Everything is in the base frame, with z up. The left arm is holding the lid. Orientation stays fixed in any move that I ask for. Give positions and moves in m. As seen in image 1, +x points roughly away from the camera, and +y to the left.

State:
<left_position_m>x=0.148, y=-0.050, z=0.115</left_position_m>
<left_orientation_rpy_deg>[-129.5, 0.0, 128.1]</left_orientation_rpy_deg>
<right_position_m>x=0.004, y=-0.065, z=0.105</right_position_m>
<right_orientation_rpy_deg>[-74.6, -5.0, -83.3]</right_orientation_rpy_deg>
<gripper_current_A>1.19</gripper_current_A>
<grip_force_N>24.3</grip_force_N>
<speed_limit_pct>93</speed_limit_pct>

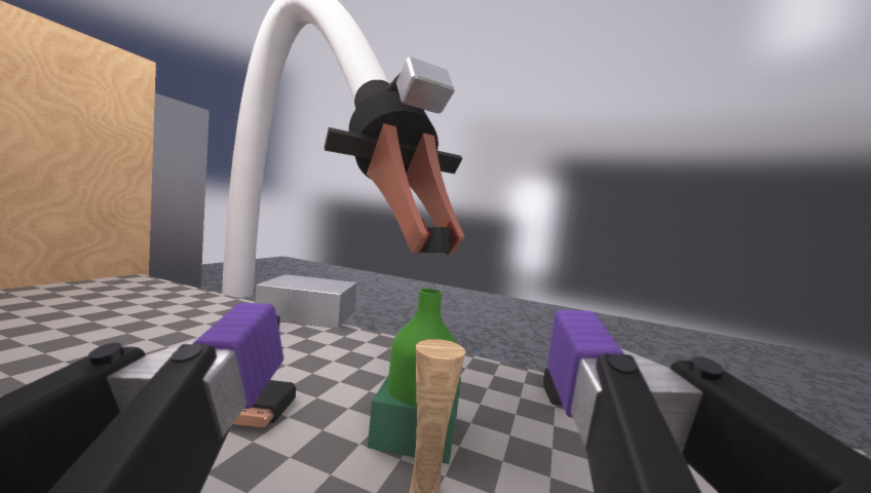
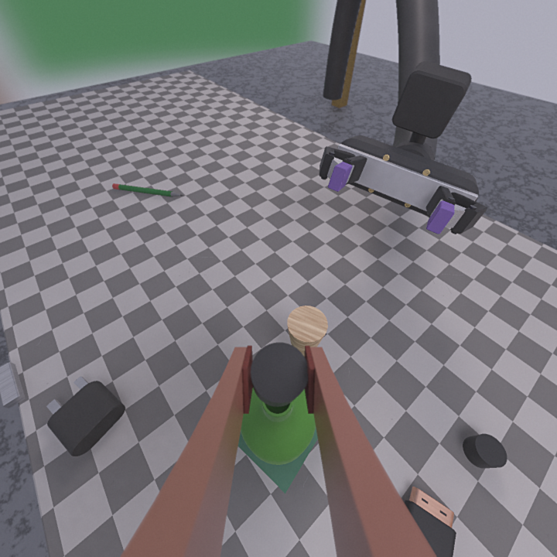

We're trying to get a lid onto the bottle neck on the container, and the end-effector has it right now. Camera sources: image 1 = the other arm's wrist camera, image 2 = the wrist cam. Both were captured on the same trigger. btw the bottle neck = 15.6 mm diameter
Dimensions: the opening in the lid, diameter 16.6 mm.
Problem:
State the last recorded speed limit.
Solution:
93%
